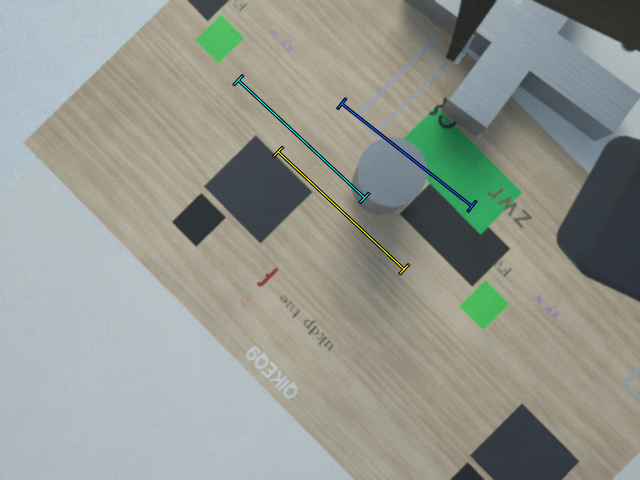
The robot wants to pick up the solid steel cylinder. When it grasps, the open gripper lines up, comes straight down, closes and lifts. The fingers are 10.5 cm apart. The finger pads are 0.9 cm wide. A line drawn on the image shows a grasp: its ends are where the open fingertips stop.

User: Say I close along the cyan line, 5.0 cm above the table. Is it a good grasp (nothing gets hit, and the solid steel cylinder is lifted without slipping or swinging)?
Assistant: No.
